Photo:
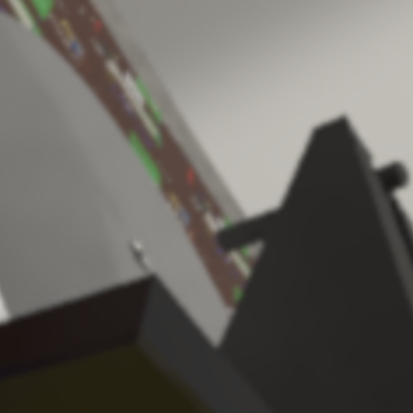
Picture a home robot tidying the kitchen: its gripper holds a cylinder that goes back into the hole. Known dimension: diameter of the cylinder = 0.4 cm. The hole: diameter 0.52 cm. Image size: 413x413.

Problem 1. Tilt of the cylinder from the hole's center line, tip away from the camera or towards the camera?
away
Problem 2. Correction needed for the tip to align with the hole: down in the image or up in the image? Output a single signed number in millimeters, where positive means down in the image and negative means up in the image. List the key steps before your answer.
Tip at (220, 242), hole at (139, 256)
Gap along the axis ≈ 11.5 mm
Pushed straight in, it lands at (153, 275)
Its miss has a component of 22.9 px down in the image
Scale that way ≈ 6.76 px/mm
Offset = 22.9 / 6.76 = 3.4 mm
Answer: -3.4
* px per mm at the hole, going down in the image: 6.8
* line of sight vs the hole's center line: 74°
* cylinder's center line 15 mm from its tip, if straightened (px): (309, 195)
